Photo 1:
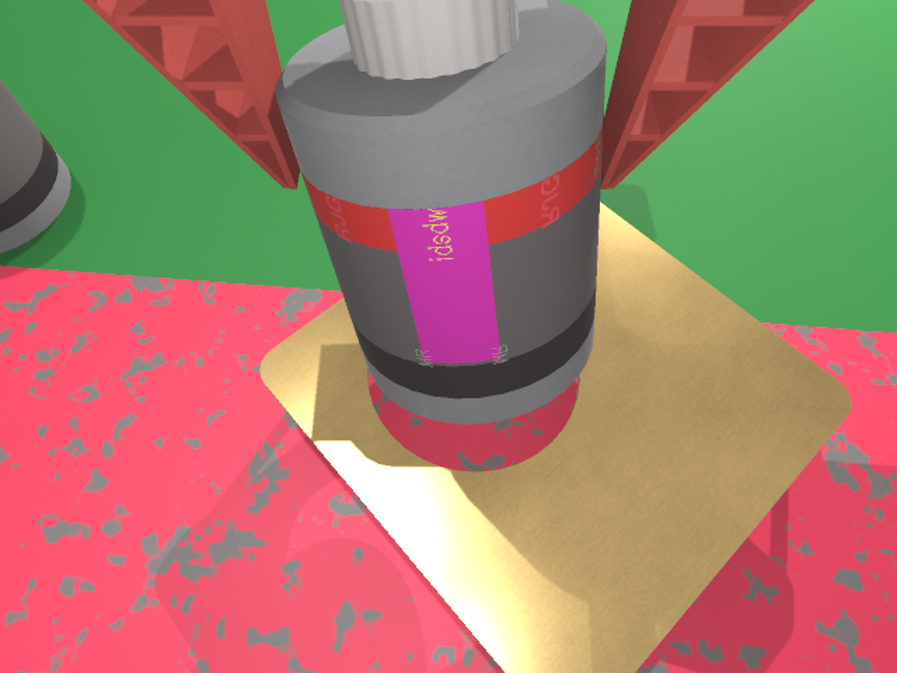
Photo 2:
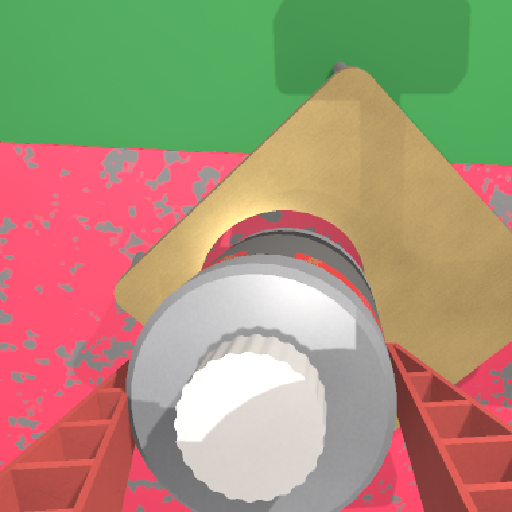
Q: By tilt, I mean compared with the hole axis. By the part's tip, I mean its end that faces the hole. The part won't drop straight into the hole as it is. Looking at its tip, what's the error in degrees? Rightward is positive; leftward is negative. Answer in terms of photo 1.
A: +9.5°
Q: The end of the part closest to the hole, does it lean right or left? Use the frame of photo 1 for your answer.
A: It leans right.
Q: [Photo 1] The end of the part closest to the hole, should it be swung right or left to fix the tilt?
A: It should be swung left.
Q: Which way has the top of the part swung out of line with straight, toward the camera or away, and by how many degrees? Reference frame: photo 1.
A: Away from the camera, 16.3°
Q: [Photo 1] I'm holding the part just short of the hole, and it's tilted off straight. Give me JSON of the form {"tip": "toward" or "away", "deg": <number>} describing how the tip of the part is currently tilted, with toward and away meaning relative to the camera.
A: {"tip": "toward", "deg": 16.3}
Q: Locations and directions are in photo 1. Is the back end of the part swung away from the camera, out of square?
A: Yes
